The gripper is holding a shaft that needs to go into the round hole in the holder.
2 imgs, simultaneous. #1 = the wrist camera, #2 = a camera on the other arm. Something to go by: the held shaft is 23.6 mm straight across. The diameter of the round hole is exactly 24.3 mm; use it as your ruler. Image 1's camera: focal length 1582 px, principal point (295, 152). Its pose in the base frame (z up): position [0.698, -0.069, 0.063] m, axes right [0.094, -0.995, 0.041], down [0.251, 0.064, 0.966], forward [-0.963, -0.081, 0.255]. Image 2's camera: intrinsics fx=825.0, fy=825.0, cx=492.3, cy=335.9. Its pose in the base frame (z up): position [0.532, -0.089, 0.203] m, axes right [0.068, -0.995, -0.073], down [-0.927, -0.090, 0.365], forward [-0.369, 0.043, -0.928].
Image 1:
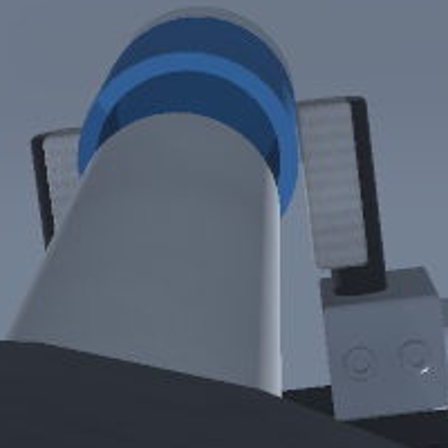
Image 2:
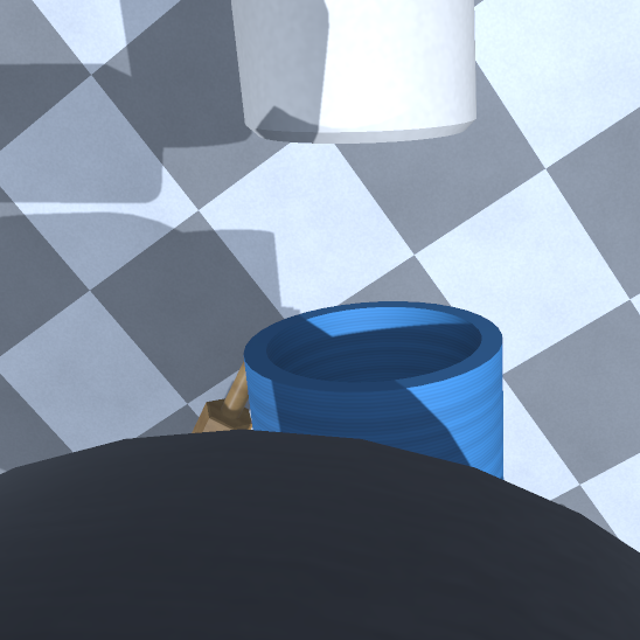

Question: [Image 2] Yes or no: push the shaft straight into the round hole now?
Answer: Yes. It's lined up and straight, so slide it straight in.
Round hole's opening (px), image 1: (188, 161)
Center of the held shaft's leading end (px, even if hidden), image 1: (179, 209)
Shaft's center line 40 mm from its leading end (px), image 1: (152, 325)
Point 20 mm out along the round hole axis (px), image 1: (179, 201)
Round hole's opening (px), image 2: (375, 340)
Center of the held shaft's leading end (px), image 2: (363, 130)
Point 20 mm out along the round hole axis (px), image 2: (364, 163)
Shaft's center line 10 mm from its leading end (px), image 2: (357, 28)
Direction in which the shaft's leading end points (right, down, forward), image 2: [0.01, 0.94, 0.34]
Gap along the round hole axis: 23.3 mm
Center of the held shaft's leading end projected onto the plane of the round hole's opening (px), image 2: (377, 340)
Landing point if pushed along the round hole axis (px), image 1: (189, 161)
